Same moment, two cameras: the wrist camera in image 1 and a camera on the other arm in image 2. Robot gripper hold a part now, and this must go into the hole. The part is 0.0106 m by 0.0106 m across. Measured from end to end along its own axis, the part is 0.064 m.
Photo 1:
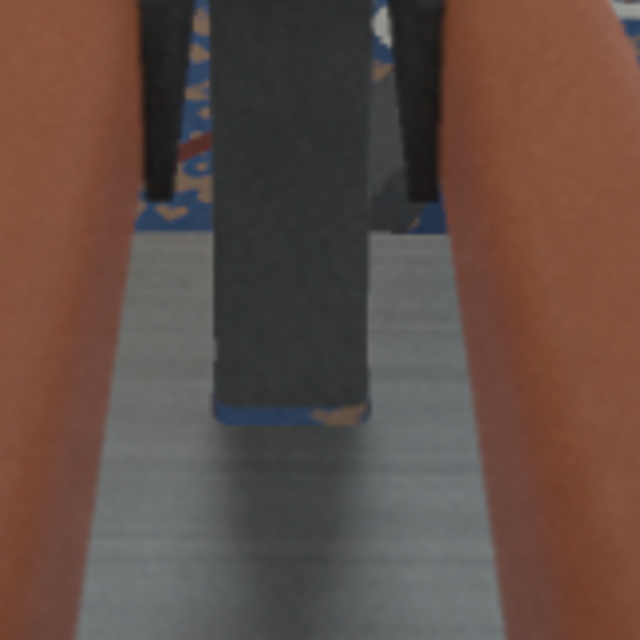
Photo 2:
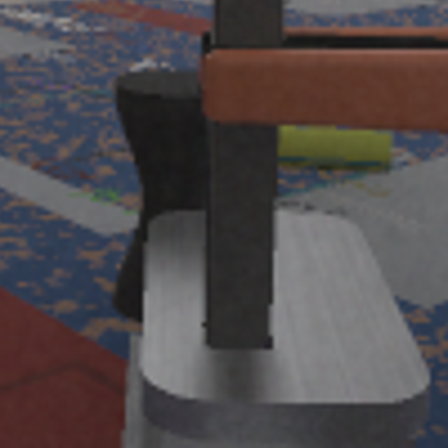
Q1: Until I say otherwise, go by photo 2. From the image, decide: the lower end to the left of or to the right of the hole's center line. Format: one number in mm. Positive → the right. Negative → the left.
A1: 0
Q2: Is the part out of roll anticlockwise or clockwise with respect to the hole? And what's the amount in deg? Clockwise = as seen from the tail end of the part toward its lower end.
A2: 0°
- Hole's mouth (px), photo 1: [291, 368]
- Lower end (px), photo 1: [290, 353]
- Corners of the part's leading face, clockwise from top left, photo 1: [220, 304], [360, 305], [367, 408], [214, 406]
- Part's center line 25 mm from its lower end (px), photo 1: [291, 51]
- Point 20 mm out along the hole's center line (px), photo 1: [291, 130]
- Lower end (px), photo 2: [235, 328]
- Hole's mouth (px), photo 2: [237, 334]
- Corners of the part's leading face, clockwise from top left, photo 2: [202, 314], [265, 315], [271, 343], [204, 341]
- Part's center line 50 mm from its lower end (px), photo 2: [246, 27]
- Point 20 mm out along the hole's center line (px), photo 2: [241, 217]
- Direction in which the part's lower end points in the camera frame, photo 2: [-0.03, 0.98, 0.18]
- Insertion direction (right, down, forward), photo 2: [-0.03, 0.98, 0.18]
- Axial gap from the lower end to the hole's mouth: 1 mm
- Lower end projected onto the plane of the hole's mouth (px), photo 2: [235, 334]
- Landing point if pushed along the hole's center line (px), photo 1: [290, 365]
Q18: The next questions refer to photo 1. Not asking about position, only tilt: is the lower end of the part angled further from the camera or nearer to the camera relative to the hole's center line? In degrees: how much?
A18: 0°
